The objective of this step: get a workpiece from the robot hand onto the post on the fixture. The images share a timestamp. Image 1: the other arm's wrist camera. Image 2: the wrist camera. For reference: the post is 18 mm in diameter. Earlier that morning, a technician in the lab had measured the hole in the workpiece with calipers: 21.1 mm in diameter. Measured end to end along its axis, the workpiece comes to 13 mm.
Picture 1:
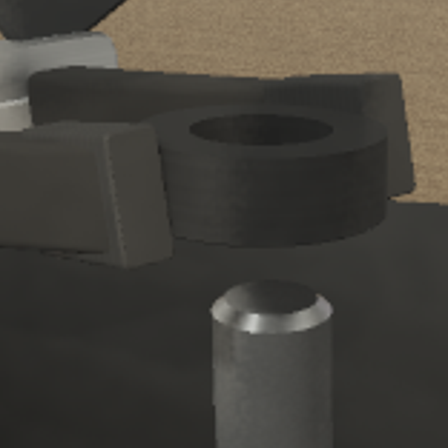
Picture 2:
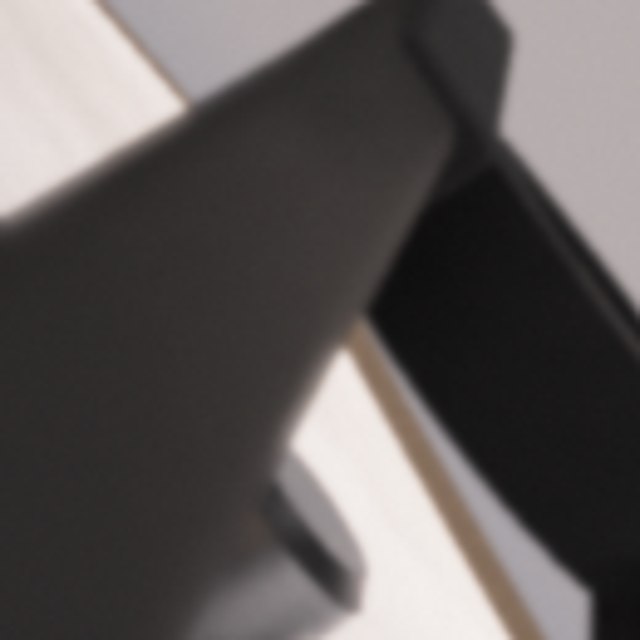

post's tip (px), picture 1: [271, 297]
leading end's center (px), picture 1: [261, 211]
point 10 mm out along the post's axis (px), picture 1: [270, 234]
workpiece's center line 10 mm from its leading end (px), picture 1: [261, 145]
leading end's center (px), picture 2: [471, 401]
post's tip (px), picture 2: [311, 496]
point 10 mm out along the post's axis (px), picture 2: [424, 416]
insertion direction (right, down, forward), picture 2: [-0.81, 0.58, -0.03]
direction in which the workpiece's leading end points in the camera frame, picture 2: [-0.80, 0.60, 0.02]
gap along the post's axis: 0.013 m
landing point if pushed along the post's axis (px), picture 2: [318, 509]
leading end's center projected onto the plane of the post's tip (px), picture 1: [262, 296]
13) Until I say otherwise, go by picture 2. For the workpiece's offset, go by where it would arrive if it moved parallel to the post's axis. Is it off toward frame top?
No
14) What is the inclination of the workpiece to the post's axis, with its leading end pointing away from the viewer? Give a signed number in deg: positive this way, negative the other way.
3
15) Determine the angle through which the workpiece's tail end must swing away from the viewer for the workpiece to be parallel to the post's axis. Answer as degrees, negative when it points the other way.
3
